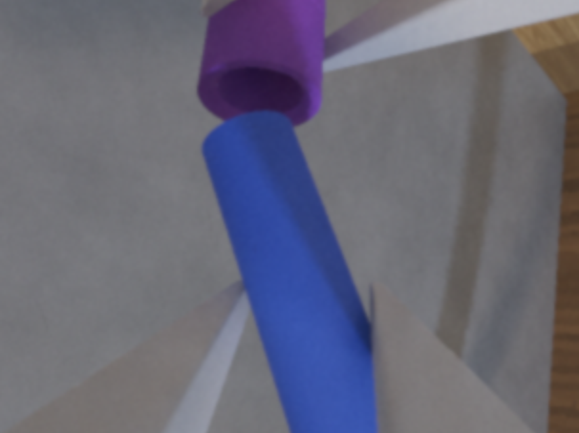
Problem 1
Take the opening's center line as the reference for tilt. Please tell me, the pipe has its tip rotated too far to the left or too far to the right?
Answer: Too far to the left.
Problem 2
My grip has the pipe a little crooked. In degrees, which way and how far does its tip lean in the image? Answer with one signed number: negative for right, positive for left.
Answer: 22°
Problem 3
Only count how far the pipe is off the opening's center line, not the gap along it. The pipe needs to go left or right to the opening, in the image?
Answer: Right
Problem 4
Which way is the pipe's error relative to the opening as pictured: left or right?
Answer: Left
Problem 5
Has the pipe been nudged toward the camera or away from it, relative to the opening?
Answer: Toward it
